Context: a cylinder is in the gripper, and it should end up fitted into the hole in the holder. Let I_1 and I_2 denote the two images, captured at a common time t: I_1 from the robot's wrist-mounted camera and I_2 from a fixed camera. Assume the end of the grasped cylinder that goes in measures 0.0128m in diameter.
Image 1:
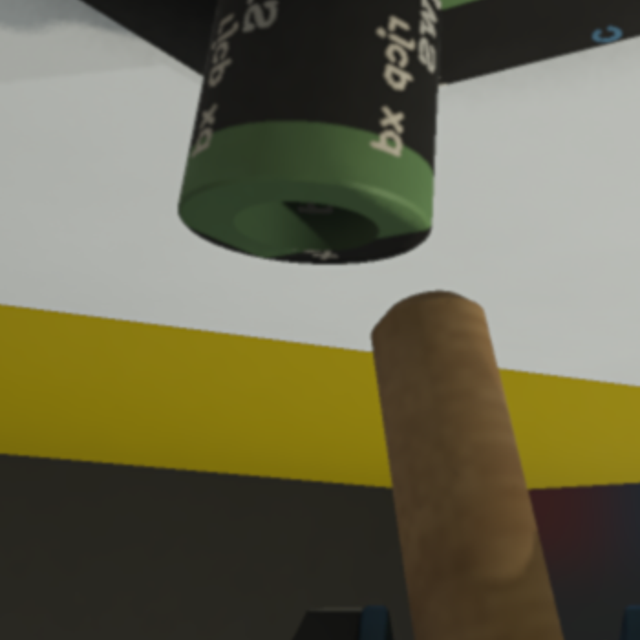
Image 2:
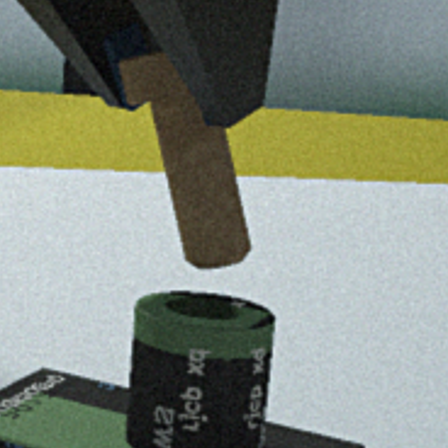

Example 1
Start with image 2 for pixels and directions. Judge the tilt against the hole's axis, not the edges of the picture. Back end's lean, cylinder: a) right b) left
b
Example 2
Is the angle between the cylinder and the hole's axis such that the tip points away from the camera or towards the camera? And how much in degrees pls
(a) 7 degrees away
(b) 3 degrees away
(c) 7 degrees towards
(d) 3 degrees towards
d
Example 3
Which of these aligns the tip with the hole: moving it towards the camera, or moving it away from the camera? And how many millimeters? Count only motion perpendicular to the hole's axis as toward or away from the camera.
17.3 mm towards
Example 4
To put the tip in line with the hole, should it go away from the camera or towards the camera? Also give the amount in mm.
17.3 mm towards
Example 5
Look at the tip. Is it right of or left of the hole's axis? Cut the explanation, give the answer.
Right
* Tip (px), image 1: (425,309)
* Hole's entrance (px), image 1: (307,228)
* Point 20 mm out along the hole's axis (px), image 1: (281,442)
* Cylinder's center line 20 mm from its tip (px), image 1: (461,497)
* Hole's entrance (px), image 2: (204,308)
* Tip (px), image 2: (220,264)
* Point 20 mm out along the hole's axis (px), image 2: (213,202)
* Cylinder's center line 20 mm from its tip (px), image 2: (198,165)
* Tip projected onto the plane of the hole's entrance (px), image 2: (218,286)
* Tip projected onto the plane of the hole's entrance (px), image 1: (427,269)
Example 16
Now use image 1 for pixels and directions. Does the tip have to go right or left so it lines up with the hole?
Left
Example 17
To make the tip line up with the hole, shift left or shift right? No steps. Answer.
Left
